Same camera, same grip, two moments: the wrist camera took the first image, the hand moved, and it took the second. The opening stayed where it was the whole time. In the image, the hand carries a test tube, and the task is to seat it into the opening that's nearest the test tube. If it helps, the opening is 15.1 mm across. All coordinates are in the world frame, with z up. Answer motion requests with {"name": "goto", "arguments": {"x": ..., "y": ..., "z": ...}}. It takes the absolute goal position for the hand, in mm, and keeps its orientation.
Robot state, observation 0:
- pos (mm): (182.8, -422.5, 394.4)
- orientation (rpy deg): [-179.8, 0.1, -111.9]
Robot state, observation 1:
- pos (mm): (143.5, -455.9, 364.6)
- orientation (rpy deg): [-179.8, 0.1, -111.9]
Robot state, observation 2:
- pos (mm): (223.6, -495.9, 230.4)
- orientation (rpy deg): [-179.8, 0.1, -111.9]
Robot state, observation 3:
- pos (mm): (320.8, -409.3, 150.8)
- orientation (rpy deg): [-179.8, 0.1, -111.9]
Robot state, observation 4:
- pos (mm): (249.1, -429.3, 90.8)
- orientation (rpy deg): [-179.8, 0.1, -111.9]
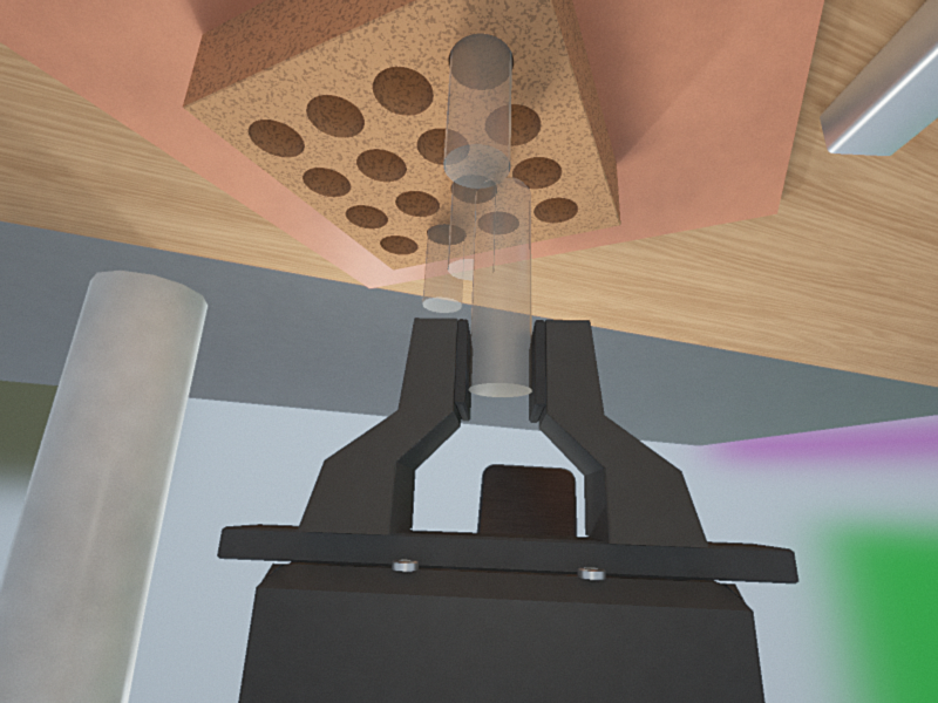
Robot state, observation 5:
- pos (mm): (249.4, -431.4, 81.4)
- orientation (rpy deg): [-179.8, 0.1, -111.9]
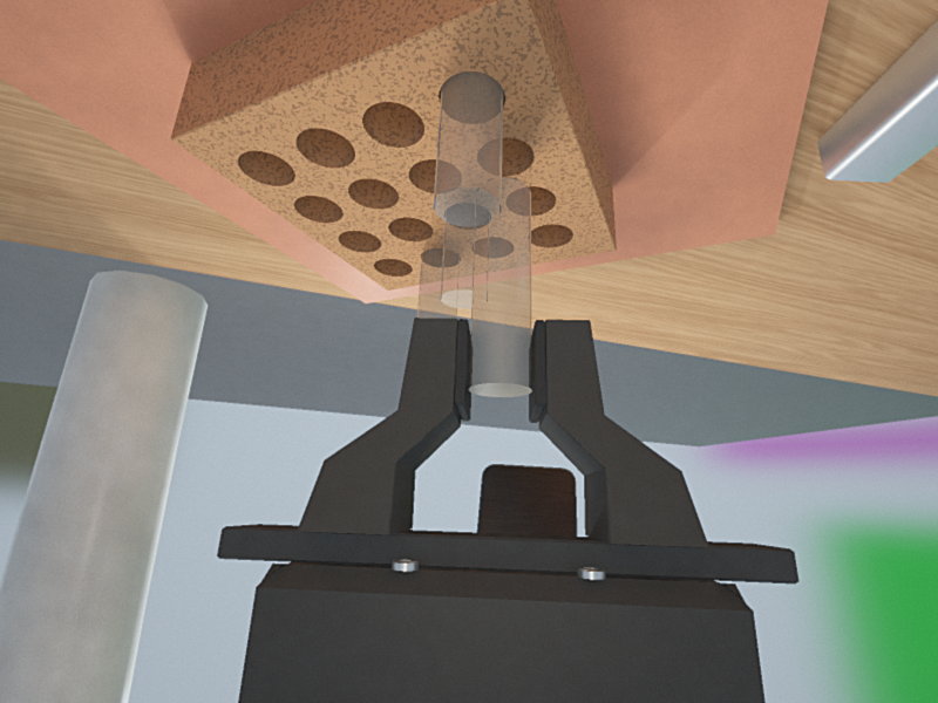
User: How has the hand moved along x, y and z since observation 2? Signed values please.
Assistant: (25.8, 64.5, -149.0)

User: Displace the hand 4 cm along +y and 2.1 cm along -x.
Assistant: {"name": "goto", "arguments": {"x": 228.4, "y": -391.4, "z": 81.4}}

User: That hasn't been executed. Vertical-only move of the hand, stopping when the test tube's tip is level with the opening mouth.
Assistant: {"name": "goto", "arguments": {"x": 249.4, "y": -431.4, "z": 70.7}}
